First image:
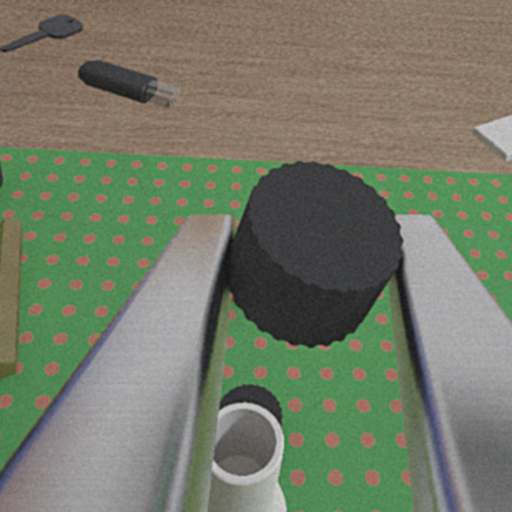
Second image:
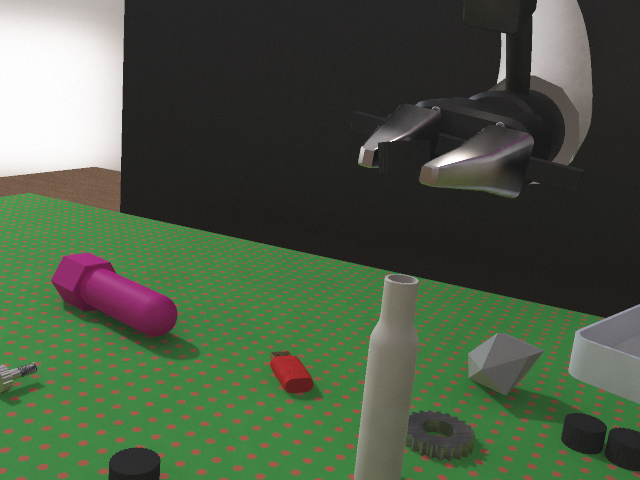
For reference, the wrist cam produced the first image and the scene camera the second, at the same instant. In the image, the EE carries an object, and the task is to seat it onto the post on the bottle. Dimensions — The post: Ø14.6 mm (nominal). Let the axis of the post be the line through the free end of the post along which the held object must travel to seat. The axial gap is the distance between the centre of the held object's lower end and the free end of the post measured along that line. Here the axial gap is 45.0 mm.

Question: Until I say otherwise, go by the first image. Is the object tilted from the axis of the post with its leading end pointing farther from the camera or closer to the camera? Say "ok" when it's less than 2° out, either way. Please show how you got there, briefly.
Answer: Leading end at [298, 277]
10 mm back along its center line: [321, 232]
If it were straight, that would be at [307, 226]
The difference has a component of 2.8 px closer to the camera
At about 5.59 px/mm, that's 2.8 / 5.59 = 0.5 mm
Its top leans asin(0.5 / 10) = 3° that way, so its leading end points farther from the camera
Final answer: Farther

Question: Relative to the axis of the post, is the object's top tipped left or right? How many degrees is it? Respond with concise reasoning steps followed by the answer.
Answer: Leading end at [298, 277]
10 mm back along its center line: [321, 232]
If it were straight, that would be at [307, 226]
The difference has a component of 14.8 px right
At about 7.64 px/mm, that's 14.8 / 7.64 = 1.9 mm
Its top leans asin(1.9 / 10) = 11° that way, so its leading end points left
Final answer: Right, 11°

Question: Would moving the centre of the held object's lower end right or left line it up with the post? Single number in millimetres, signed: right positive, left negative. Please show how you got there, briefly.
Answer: Leading end at [298, 277], post at [242, 441]
Gap along the axis ≈ 45.0 mm
Pushed straight on, it lands at [271, 446]
Its miss has a component of 28.8 px right
Scale that way ≈ 5.64 px/mm
Offset = 28.8 / 5.64 = 5.1 mm
Final answer: -5.1

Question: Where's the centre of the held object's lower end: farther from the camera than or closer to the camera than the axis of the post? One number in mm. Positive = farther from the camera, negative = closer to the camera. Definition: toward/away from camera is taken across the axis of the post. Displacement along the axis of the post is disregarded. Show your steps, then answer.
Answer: The first image: leading end at [298, 277], post at [242, 441]
The second image: leading end at [404, 172], post at [402, 278]
Let g be the gap along the axis, d the offset away from the first image's camera, and s the offset to the right in the first image
s ≈ 5.1 mm
In the first image it looks 20.7 mm out along the axis: 0.47 g + 0.88 d - 0.04 s = 20.7
In the second image it looks 43.9 mm out along the axis: 0.96 g - 0.25 d + 0.12 s = 43.9
Solving: g = 45.0 mm, d = -0.3 mm
Final answer: -0.3
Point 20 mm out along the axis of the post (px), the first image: [250, 375]
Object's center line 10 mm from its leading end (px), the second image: [403, 147]
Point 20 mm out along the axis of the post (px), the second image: [407, 233]
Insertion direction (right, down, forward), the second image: [-0.09, 0.97, 0.24]
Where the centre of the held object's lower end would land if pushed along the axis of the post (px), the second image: [391, 275]

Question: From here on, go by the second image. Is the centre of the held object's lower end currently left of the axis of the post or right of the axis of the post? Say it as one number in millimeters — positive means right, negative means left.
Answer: -4.5

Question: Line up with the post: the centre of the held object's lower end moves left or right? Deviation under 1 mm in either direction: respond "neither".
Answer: Right

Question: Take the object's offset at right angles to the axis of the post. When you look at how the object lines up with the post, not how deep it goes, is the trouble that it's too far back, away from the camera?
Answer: Yes

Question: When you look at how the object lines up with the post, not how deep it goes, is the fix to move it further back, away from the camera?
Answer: No
